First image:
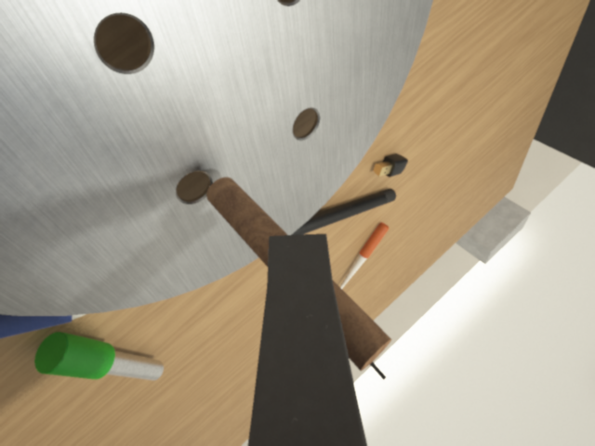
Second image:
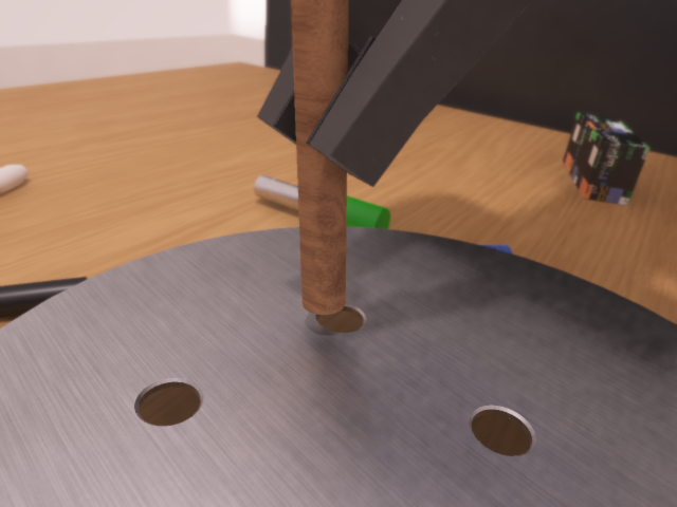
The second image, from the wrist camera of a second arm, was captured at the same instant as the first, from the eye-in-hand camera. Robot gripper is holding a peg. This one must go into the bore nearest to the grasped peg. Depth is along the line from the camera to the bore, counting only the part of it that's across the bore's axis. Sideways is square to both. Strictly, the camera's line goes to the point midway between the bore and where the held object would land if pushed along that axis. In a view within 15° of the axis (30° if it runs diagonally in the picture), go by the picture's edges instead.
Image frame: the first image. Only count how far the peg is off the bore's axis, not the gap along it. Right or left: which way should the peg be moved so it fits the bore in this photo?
left
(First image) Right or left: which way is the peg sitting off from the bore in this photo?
right
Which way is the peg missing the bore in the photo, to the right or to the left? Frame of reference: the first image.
It's missing it to the right.
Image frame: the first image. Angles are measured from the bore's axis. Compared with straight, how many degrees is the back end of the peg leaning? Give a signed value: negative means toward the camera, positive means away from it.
+5°
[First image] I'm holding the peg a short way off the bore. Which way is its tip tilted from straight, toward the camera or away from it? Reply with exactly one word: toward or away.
toward
